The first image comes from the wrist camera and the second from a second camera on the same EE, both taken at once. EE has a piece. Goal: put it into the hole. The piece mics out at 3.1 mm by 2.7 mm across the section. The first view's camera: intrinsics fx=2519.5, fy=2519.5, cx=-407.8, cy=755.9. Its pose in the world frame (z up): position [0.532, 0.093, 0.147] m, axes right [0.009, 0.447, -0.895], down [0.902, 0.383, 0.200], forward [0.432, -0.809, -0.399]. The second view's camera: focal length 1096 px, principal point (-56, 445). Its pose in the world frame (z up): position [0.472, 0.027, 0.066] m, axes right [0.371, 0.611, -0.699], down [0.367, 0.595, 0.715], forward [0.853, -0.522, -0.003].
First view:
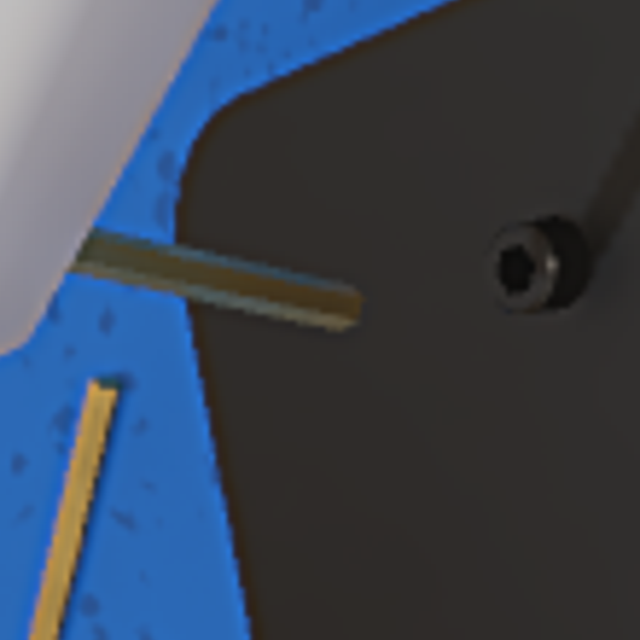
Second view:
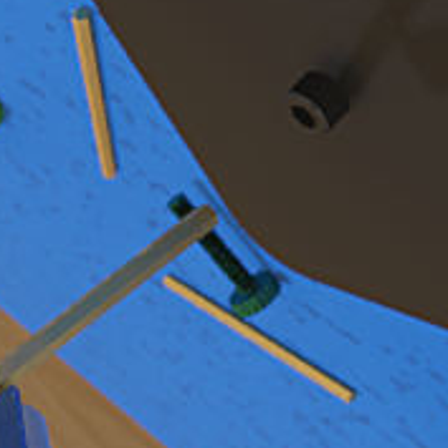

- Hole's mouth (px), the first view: (515, 269)
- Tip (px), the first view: (347, 308)
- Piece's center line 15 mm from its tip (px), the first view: (189, 273)
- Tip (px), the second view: (210, 213)
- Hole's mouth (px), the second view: (303, 116)
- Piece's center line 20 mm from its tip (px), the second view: (82, 313)
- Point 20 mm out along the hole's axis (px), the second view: (178, 243)
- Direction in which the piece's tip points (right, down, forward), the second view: [0.76, -0.60, 0.27]
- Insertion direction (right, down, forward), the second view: [0.70, -0.72, 0.00]
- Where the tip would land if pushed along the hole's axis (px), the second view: (301, 120)
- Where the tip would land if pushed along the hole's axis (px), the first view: (510, 281)

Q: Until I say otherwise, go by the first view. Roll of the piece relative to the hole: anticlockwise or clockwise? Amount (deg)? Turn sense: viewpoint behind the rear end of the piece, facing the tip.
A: Unclear from this view: probably between 8° anticlockwise and 39° anticlockwise. A closer look or another angle would help.

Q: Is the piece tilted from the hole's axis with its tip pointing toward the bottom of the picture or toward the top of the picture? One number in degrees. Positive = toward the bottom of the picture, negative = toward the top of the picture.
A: 15

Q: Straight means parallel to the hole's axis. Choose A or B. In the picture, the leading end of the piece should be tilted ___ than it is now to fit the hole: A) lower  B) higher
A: B

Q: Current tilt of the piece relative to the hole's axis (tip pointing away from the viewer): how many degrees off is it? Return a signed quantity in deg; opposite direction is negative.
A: 8

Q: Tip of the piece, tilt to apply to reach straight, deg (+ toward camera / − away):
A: 8°
